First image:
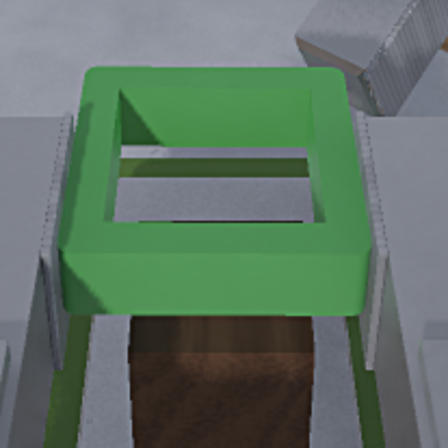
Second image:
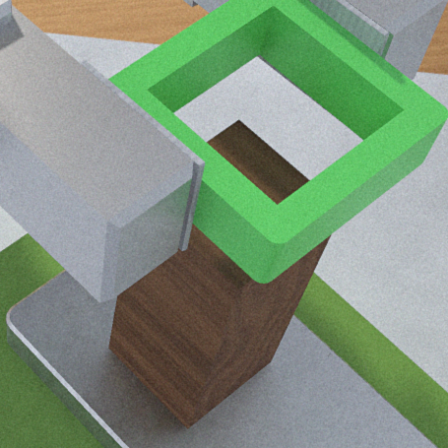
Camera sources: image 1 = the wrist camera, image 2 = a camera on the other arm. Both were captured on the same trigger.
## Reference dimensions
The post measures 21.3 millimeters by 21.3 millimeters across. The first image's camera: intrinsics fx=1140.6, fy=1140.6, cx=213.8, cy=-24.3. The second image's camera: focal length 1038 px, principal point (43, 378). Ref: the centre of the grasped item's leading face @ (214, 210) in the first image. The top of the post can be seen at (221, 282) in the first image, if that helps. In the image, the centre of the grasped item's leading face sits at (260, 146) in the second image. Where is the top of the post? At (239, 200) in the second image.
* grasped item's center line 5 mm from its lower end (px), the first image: (214, 178)
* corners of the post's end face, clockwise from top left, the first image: (138, 221), (302, 221), (315, 352), (127, 352)
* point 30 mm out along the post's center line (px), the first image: (221, 83)
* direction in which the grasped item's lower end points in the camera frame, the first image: [-0.01, 0.86, 0.52]
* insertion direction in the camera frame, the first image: [0.00, 0.86, 0.52]
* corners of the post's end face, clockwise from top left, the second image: (134, 191), (239, 119), (343, 209), (239, 289)
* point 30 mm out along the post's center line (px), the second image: (287, 48)
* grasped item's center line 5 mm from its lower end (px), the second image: (268, 121)
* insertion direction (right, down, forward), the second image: [-0.02, 0.45, 0.89]
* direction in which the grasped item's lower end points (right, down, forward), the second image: [-0.02, 0.45, 0.90]
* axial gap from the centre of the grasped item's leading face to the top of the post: 11.5 mm
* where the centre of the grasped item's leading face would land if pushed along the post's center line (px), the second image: (243, 197)
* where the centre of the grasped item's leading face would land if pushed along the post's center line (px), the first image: (214, 282)

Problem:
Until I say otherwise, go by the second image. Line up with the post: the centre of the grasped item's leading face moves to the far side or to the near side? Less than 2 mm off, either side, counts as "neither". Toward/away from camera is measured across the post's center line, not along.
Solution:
neither

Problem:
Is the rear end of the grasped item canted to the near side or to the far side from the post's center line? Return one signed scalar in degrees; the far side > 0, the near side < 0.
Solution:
0
